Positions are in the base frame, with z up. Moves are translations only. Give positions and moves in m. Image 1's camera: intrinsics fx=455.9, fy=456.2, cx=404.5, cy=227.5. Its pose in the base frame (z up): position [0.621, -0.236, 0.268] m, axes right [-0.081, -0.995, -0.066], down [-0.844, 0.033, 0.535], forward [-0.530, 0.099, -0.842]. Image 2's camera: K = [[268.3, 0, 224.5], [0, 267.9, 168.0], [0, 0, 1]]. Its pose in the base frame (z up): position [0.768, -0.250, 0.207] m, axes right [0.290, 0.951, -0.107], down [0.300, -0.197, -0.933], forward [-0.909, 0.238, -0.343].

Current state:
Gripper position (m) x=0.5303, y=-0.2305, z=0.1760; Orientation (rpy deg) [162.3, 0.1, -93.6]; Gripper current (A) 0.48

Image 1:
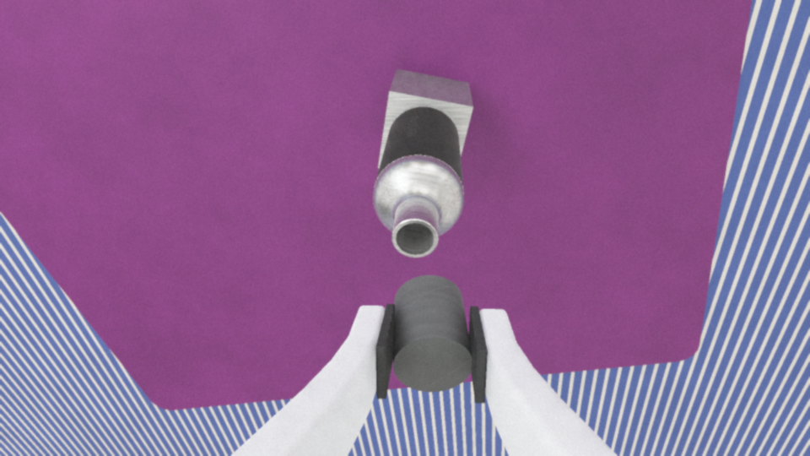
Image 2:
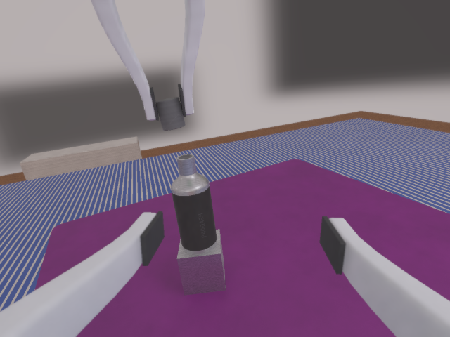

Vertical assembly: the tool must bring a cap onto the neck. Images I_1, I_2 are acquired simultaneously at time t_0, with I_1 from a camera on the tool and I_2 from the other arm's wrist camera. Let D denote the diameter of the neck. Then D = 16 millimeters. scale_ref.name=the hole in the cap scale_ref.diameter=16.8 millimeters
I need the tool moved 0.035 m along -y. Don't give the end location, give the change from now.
x=0.0000, y=-0.0350, z=0.0000

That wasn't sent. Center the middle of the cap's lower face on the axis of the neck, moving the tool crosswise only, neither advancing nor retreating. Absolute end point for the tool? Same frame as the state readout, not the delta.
x=0.5344, y=-0.2255, z=0.1760
